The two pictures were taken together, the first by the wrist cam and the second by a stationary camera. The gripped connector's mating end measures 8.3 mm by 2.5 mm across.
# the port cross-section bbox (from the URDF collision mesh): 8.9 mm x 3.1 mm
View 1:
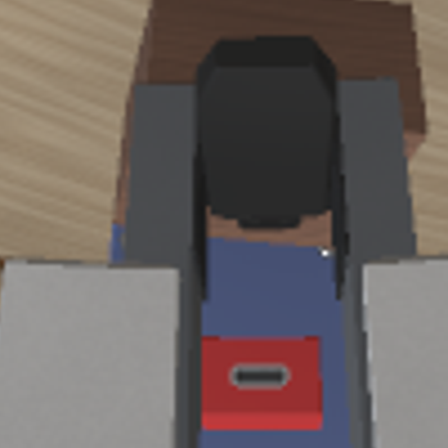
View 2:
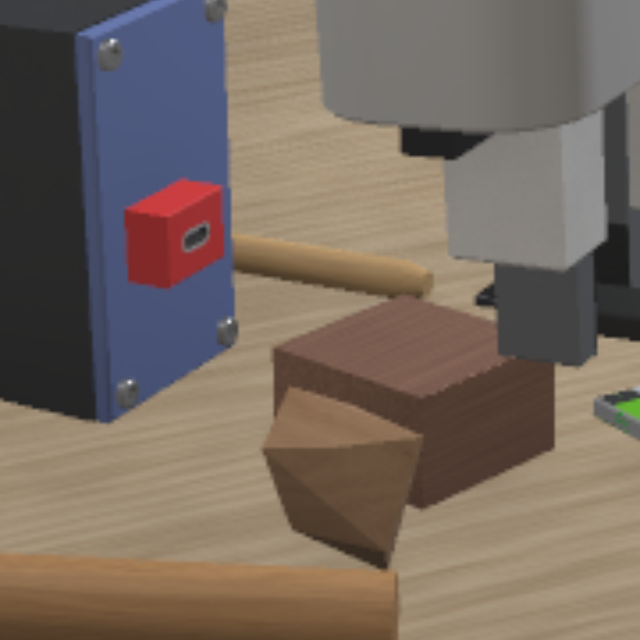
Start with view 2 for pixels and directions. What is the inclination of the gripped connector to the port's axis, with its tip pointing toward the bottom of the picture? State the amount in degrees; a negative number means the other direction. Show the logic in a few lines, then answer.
Tip at (483, 294)
30 mm back along its center line: (632, 313)
If it were straight, that would be at (632, 320)
The difference has a component of 6.8 px toward the top of the picture
At about 5.32 px/mm, that's 6.8 / 5.32 = 1.3 mm
Its back end leans asin(1.3 / 30) = 2° that way, so its tip points toward the bottom of the picture
Answer: 2

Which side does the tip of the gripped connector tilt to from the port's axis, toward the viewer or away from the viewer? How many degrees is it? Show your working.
If it were straight, the gripped connector would be seen about 65° from end-on
It's seen about 64° from end-on
Its back end leans 65 - 64 = 1° toward the viewer, so its tip points away from the viewer
Answer: 1° away

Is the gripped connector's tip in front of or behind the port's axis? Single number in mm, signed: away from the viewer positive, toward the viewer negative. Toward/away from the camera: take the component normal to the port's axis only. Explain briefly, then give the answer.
View 2: tip at (483, 294), port at (196, 237)
View 1: tip at (269, 222), port at (259, 376)
Let g be the gap along the axis, d the offset away from view 2's camera, and s the offset downward in view 2
s ≈ 1.4 mm
In view 2 it looks 56.6 mm out along the axis: 0.86 g + 0.52 d = 56.6
In view 1 it looks 2.3 mm across the axis (right is positive): -0.9 d + 0.44 s = 2.3
Solving: g = 66.9 mm, d = -1.9 mm
Answer: -1.9
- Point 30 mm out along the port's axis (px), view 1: (256, 322)
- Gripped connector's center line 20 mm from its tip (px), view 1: (267, 152)
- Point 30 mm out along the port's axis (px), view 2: (320, 259)
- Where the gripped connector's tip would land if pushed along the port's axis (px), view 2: (190, 242)
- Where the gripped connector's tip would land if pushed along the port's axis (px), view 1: (272, 373)
